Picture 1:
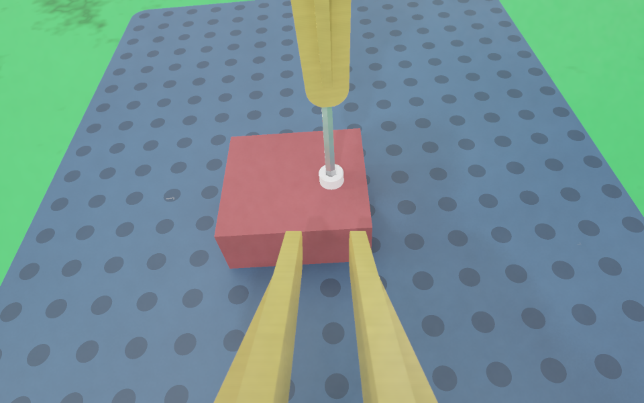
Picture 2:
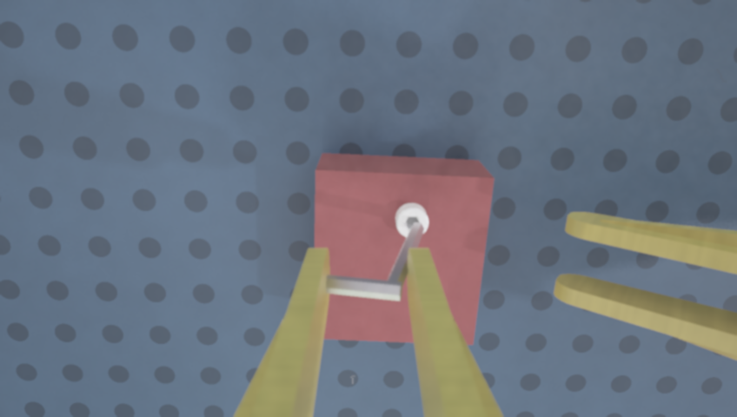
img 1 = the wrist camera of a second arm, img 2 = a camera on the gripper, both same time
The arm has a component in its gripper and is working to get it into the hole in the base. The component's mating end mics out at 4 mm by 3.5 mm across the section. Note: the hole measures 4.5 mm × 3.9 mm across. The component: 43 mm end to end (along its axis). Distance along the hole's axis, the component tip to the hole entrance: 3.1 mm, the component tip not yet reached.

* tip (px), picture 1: (330, 168)
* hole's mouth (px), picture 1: (331, 172)
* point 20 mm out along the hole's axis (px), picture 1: (328, 132)
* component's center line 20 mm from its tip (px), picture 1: (327, 120)
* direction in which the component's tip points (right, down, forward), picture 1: [0.05, 0.78, 0.62]
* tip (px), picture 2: (417, 228)
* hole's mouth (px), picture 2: (412, 223)
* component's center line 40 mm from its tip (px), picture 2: (392, 287)
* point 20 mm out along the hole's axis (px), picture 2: (418, 250)
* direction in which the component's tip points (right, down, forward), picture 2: [0.22, -0.29, 0.93]
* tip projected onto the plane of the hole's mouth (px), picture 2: (416, 224)
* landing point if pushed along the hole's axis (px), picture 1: (330, 174)
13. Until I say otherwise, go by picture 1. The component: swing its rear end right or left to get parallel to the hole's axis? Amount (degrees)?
left, 1°
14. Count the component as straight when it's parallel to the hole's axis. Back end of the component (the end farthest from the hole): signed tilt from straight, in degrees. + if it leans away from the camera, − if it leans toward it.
13°
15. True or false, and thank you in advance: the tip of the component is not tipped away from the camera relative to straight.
True
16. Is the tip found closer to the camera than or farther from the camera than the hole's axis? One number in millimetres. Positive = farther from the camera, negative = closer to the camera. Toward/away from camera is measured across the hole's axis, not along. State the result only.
-1.3
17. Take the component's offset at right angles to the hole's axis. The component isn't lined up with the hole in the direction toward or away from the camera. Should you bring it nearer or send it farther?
Farther
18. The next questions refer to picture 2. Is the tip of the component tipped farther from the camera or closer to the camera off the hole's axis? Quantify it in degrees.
farther, 5°
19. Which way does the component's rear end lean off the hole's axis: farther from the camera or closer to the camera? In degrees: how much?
closer, 5°
